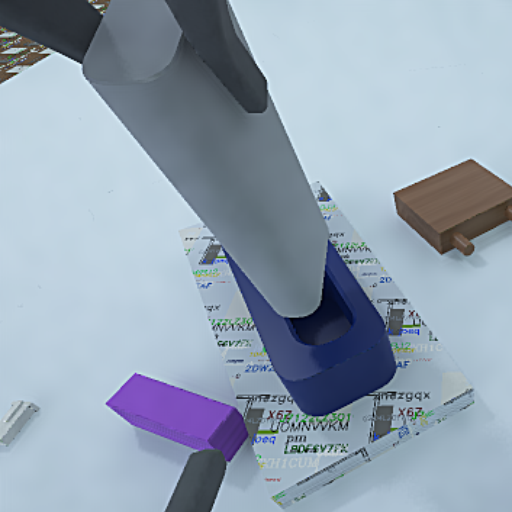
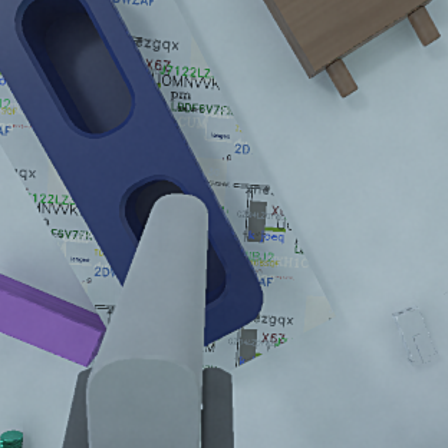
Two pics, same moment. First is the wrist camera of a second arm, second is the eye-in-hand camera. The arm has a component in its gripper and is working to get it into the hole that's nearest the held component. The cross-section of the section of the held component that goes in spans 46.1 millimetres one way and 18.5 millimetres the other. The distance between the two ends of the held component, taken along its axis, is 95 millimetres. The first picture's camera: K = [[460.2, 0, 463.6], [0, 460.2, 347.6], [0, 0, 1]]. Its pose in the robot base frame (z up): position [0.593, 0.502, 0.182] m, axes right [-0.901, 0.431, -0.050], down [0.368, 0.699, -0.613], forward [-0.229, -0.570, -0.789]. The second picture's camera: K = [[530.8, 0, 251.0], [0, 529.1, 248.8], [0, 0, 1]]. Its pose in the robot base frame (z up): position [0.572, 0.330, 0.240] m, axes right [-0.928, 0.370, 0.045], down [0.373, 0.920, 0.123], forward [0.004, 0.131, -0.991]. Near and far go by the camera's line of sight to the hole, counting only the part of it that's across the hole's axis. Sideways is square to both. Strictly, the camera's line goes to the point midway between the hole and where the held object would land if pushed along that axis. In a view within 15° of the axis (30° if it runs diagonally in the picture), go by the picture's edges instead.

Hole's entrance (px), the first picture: (311, 298)
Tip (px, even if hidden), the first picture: (302, 266)
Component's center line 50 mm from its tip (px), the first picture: (246, 171)
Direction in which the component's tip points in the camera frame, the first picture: [0.01, 0.40, 0.92]
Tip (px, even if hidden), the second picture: (179, 259)
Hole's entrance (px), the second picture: (175, 246)
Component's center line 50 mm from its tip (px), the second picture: (166, 335)
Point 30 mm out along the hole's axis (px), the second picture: (166, 257)
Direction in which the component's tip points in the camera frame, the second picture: [-0.06, -0.36, 0.93]
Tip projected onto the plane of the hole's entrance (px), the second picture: (184, 251)
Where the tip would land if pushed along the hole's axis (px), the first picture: (317, 302)

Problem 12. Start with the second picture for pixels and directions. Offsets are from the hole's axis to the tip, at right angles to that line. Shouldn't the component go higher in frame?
Yes

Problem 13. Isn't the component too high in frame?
No

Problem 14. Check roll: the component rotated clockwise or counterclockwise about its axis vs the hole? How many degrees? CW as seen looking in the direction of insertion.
Clockwise, 30.4°

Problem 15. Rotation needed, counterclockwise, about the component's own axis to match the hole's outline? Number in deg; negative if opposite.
30.4

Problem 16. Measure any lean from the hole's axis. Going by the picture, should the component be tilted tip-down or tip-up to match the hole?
tip-down

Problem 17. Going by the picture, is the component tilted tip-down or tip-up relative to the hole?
tip-up

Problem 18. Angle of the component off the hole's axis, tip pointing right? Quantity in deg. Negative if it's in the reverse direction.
-1.2

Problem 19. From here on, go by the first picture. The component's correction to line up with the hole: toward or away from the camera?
Away

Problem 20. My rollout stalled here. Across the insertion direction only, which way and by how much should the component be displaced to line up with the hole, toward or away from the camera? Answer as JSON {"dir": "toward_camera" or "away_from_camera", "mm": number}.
{"dir": "away_from_camera", "mm": 3.3}
